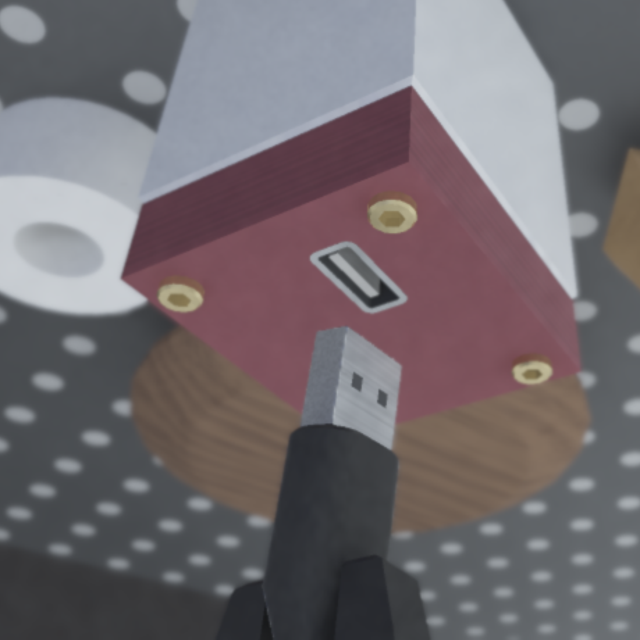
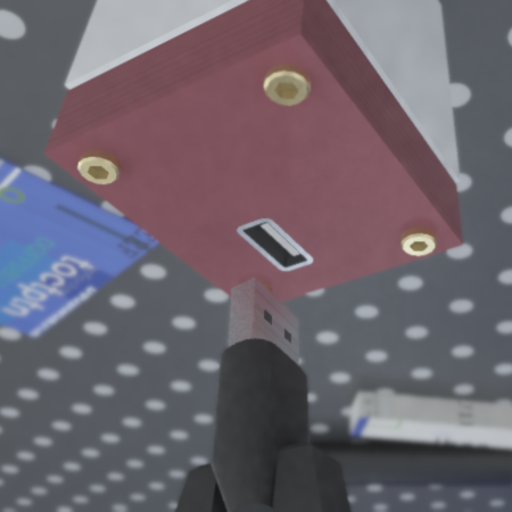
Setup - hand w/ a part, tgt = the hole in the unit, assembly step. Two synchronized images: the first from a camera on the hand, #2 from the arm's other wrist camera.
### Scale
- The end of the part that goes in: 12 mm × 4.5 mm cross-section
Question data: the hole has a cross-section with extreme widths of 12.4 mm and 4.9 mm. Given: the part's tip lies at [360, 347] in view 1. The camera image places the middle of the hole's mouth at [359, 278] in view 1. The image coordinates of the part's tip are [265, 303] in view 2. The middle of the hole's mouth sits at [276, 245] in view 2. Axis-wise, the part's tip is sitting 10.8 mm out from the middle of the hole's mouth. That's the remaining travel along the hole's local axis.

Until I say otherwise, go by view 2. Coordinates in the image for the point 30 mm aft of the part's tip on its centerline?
[262, 486]
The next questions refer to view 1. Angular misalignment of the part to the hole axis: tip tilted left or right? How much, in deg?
Right, 4°
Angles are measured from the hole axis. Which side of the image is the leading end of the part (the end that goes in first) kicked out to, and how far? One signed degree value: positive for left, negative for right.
-4°
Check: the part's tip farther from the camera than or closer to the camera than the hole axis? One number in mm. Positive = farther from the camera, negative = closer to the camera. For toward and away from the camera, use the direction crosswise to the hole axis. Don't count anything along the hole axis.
-0.4
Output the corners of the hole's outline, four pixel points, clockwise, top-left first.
[316, 257], [348, 245], [401, 298], [370, 309]
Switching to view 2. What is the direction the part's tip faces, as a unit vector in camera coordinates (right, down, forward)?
[-0.09, -0.64, 0.76]
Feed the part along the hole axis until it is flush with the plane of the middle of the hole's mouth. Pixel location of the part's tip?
[271, 246]
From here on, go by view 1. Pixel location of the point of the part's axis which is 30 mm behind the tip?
[321, 613]
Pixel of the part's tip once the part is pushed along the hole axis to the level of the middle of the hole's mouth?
[365, 277]
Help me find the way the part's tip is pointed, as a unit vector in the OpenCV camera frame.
[0.09, -0.86, 0.50]
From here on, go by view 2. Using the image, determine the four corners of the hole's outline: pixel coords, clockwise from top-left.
[241, 229], [266, 220], [308, 260], [284, 268]
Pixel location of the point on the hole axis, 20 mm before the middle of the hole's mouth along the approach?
[265, 356]
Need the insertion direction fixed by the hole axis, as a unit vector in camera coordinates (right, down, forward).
[0.00, -0.77, 0.64]
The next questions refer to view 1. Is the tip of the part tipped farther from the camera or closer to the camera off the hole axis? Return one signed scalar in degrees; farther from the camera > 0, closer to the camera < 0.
-10
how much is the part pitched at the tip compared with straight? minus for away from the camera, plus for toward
+10°
